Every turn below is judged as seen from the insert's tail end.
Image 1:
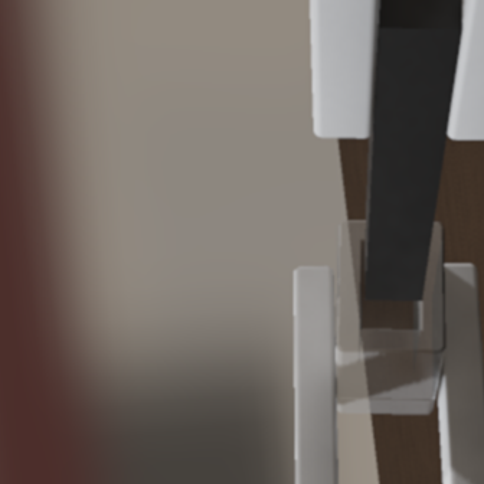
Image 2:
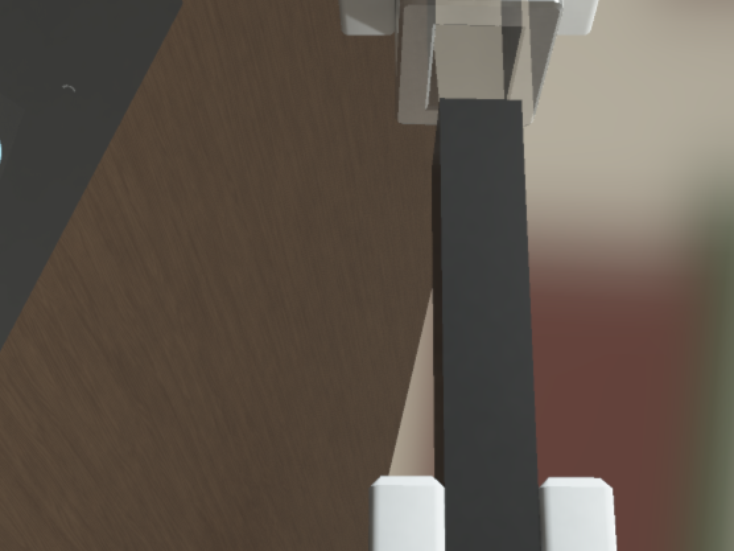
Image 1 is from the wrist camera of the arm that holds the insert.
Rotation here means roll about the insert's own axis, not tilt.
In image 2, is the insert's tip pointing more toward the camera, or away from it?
away
